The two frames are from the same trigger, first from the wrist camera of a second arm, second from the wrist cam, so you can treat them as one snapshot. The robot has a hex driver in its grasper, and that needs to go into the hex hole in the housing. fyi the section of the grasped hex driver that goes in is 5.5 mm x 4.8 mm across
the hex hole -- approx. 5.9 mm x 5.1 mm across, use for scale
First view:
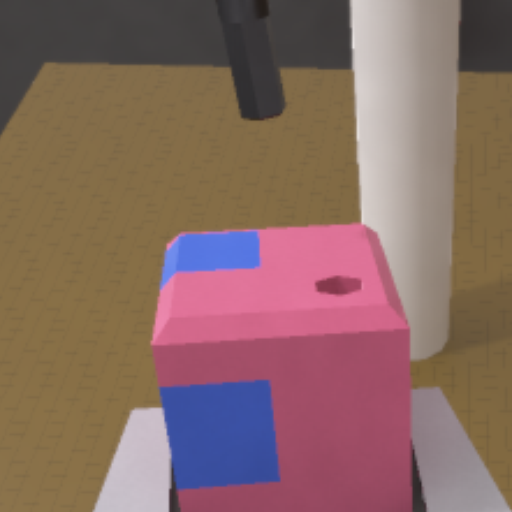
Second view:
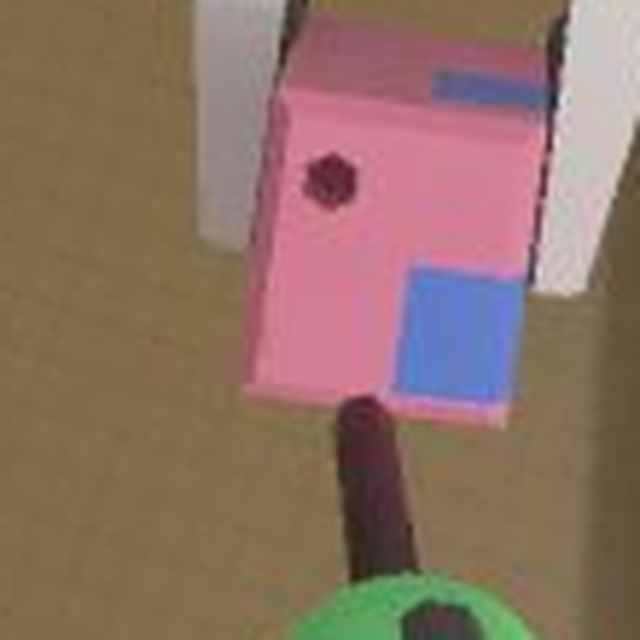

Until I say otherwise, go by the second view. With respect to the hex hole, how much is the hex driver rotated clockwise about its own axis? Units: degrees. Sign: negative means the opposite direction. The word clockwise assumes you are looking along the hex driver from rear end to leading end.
+11

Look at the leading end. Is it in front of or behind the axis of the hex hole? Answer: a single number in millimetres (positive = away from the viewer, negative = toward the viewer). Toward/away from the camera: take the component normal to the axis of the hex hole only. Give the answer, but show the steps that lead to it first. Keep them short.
The second view: leading end at (362, 421), hex hole at (331, 182)
The first view: leading end at (264, 114), hex hole at (339, 285)
Let g be the gap along the axis, d the offset away from the second view's camera, and s the offset to the right in the second view
s ≈ 7.9 mm
In the second view it looks 19.5 mm out along the axis: 0.26 g + 0.97 d - 0.06 s = 19.5
In the first view it looks 19.1 mm out along the axis: 0.93 g + 0.36 d + 0.01 s = 19.1
Solving: g = 13.9 mm, d = 16.9 mm
So: +16.9

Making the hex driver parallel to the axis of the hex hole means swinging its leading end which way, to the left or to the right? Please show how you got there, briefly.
Leading end at (362, 421)
30 mm back along its center line: (380, 548)
If it were straight, that would be at (339, 548)
The difference has a component of 40.5 px to the right
At about 12.52 px/mm, that's 40.5 / 12.52 = 3.2 mm
Its rear end leans asin(3.2 / 30) = 6° that way, so its leading end points to the left
So: right

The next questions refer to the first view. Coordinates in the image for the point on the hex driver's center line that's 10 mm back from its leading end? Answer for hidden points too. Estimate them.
(245, 17)

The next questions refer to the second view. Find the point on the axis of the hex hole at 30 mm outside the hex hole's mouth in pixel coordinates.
(304, 271)

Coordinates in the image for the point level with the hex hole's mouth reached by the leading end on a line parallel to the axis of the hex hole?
(371, 372)

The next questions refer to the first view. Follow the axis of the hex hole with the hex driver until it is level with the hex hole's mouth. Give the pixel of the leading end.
(275, 234)

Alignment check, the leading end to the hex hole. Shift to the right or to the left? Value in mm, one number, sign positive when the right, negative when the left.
+6.9

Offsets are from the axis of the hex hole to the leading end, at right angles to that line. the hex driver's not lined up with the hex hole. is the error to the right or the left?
to the left
